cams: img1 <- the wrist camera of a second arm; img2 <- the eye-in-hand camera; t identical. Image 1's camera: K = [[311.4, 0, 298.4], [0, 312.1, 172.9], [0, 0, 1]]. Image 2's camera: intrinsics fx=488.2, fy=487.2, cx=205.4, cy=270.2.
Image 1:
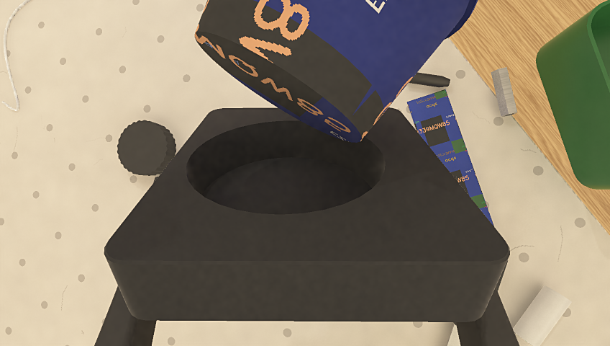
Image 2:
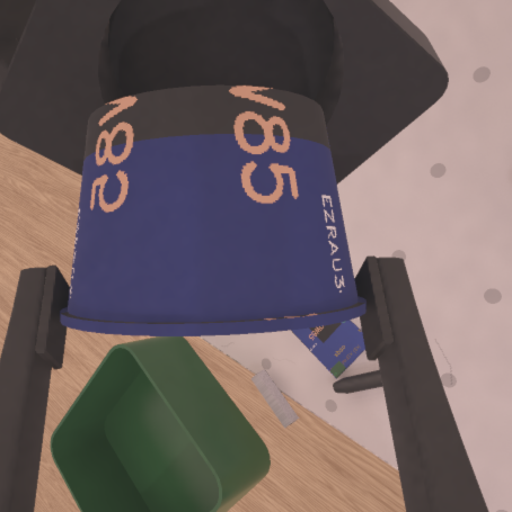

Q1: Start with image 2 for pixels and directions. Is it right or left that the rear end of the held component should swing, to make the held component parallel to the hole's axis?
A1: Left
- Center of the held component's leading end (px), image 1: [280, 94]
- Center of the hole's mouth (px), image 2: [220, 88]
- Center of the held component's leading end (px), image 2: [205, 124]
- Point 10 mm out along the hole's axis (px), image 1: [285, 125]
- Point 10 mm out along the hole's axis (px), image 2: [220, 110]
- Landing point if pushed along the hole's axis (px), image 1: [282, 161]
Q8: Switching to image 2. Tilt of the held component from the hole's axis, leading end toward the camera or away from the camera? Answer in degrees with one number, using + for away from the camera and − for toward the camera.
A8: -42.0
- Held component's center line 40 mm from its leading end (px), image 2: [212, 304]
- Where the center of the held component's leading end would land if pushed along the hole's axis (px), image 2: [207, 75]
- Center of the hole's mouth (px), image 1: [286, 155]
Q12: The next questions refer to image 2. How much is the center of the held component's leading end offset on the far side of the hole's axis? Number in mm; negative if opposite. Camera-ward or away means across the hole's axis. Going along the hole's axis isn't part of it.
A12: -3.3
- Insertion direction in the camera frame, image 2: [0.02, -0.77, 0.64]
